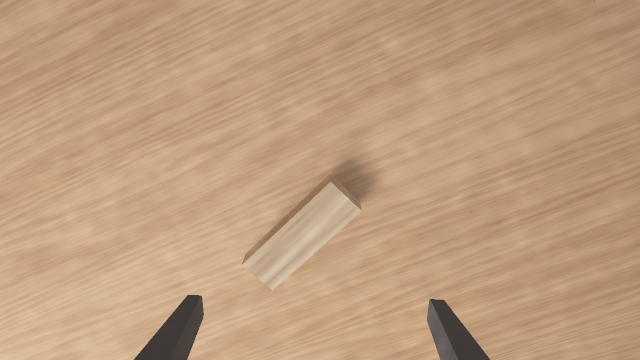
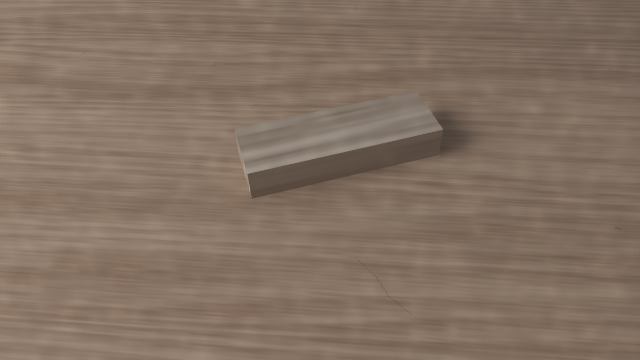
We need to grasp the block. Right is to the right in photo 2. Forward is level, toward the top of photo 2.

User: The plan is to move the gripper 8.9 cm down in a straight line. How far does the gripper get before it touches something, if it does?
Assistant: About 8.4 cm
